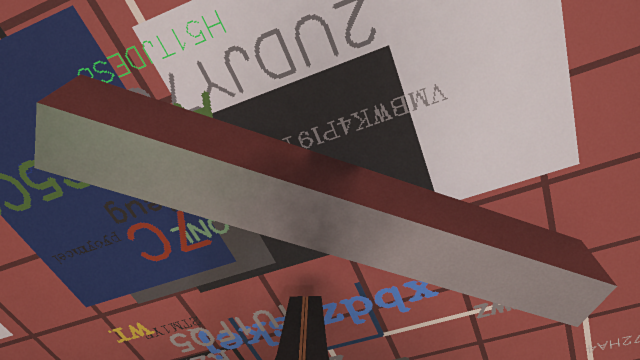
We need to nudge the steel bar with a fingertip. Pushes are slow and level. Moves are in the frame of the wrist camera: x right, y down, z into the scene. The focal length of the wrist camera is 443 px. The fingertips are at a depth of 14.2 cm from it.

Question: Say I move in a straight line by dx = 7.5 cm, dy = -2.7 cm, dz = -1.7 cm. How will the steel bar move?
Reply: It slides, and turns counterclockwise by about 20° (seen from above).

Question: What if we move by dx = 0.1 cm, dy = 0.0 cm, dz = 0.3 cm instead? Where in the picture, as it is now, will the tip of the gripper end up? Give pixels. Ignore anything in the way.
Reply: [308, 308]
